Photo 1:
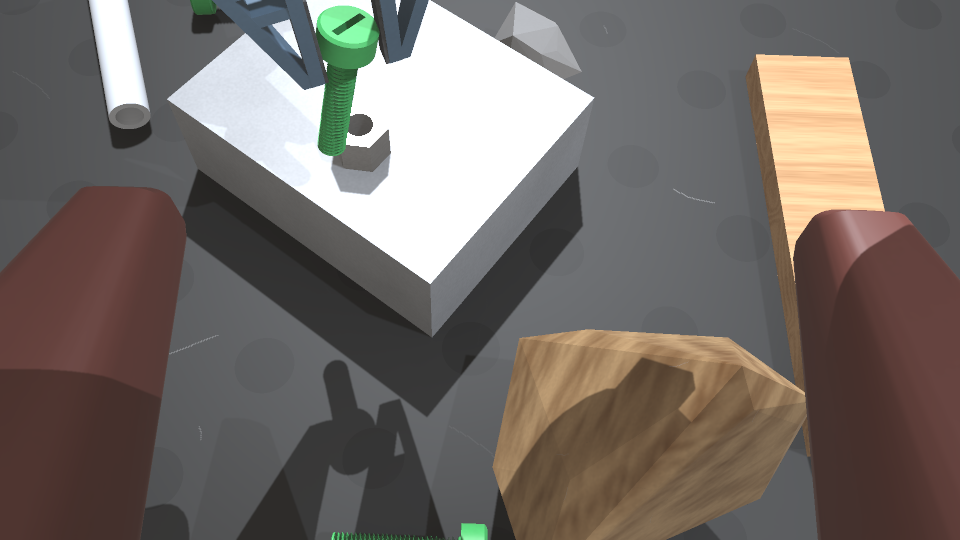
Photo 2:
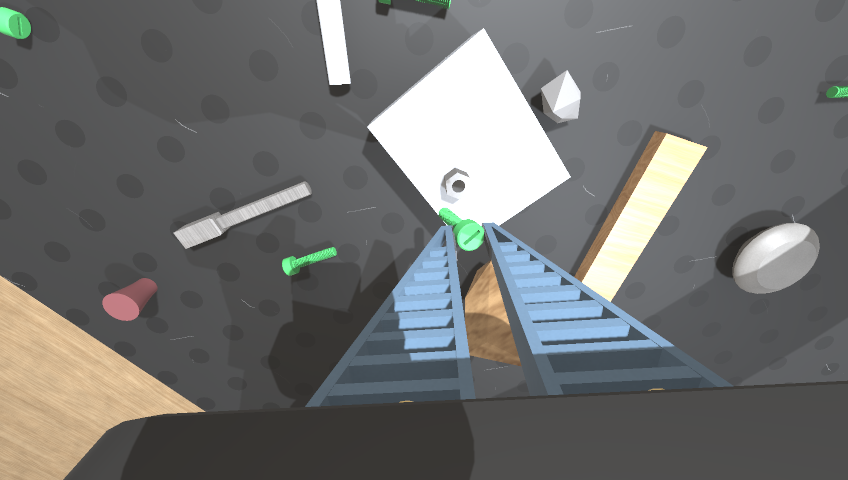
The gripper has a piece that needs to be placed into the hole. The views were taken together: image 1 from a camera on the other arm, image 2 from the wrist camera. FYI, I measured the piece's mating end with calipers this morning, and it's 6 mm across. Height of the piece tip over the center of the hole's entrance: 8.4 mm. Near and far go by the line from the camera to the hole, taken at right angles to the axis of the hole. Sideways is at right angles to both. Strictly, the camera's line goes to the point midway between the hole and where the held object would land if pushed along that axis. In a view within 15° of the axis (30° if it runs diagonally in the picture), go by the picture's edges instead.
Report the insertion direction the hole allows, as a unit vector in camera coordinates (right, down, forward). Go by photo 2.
[-0.04, -0.43, 0.90]
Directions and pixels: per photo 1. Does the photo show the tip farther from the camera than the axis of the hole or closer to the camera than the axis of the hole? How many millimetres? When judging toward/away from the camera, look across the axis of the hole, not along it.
10.9 mm closer
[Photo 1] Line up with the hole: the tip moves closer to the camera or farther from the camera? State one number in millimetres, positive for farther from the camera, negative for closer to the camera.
10.9
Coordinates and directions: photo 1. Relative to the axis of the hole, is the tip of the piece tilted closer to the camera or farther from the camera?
closer
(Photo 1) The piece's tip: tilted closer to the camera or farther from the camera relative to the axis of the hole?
closer
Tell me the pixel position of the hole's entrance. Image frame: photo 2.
[458, 186]
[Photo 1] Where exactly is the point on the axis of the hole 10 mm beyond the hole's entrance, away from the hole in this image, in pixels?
[355, 96]
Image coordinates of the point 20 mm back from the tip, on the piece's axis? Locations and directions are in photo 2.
[459, 226]
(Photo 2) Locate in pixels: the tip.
[444, 213]
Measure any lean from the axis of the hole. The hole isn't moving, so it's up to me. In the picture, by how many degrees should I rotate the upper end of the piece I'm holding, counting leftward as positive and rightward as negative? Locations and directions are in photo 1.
13°
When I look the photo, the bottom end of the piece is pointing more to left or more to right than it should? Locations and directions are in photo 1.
left
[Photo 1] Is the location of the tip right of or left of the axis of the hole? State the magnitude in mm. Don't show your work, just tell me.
6.8 mm left
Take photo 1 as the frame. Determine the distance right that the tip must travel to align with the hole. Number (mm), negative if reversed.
6.8
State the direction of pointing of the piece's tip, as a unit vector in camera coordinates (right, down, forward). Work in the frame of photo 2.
[-0.27, -0.35, 0.90]
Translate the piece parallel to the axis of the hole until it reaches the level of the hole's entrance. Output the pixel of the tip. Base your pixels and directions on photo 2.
[442, 207]
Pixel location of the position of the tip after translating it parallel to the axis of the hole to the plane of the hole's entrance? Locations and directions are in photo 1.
[335, 168]
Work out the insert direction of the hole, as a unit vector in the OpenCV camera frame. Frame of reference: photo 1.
[-0.03, 0.47, 0.88]
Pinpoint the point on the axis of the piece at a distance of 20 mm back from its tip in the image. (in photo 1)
[341, 77]
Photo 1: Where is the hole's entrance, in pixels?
[359, 124]
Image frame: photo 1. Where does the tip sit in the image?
[331, 146]
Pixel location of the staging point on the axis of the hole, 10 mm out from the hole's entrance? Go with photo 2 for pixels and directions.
[461, 192]
